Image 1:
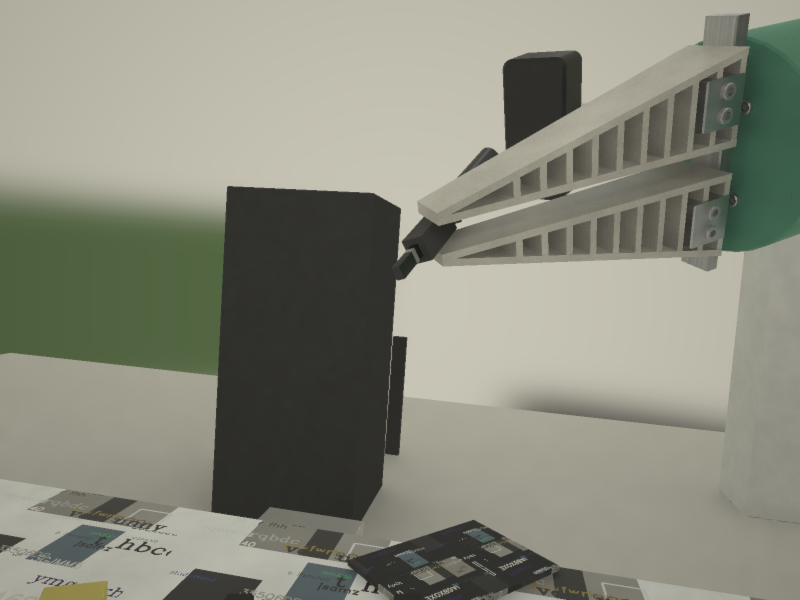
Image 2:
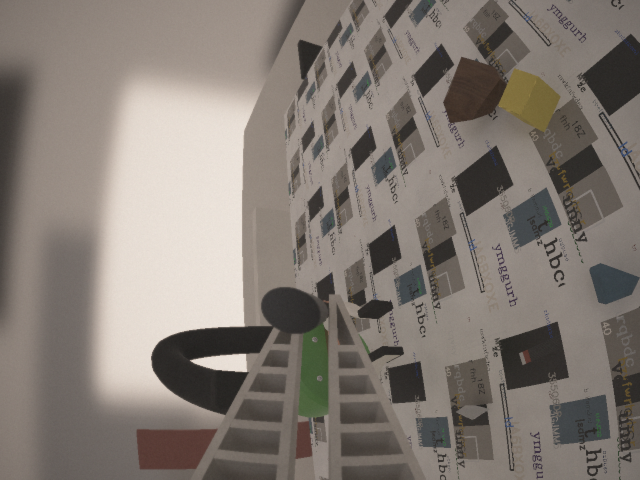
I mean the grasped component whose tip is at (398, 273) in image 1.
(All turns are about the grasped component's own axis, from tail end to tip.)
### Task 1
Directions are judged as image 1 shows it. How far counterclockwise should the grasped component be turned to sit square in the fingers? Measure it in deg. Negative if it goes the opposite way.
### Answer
-17.6
